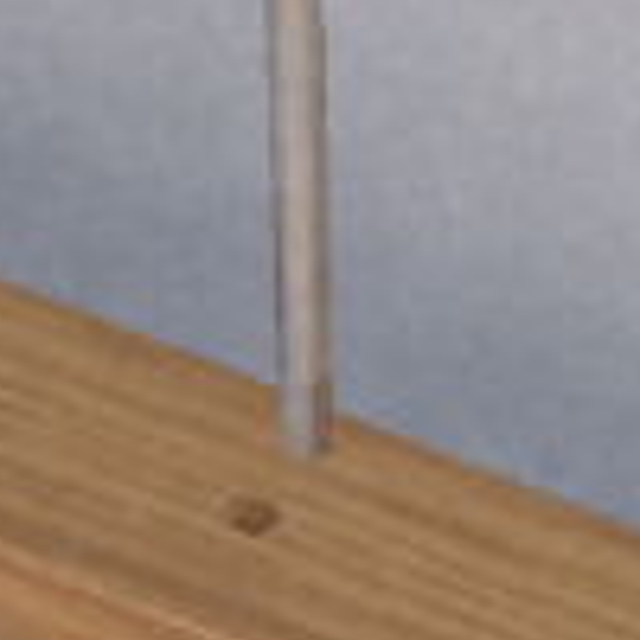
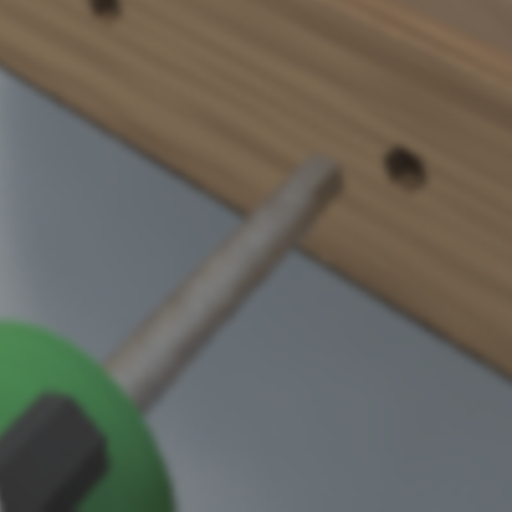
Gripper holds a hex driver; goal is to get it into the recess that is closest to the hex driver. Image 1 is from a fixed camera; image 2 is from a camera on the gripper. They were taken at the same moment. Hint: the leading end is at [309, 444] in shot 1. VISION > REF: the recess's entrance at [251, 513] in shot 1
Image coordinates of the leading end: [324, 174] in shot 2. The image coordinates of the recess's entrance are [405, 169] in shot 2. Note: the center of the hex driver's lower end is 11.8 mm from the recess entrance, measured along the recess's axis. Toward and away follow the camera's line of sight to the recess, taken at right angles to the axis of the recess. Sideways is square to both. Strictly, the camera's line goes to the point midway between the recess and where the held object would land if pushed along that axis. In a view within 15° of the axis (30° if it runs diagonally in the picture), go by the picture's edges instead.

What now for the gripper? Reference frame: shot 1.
Tilt the hex driver's tail end 7° to the right and 3° toward the viewer, pivoting on its leading end. Shift the hex driver 4.1 mm to the left and 1.2 mm away from the viewer. Then slide it straight in.
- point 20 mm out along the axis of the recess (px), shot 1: [272, 367]
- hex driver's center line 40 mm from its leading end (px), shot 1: [297, 107]
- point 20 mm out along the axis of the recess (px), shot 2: [330, 213]
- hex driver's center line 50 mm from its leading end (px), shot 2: [153, 357]
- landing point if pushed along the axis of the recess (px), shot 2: [368, 151]
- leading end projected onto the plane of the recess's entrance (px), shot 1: [296, 529]
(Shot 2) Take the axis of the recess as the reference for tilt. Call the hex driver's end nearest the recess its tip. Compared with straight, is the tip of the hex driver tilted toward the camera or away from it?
The tip is tilted 4° away from the camera.
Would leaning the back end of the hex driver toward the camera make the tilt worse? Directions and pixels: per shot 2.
Yes
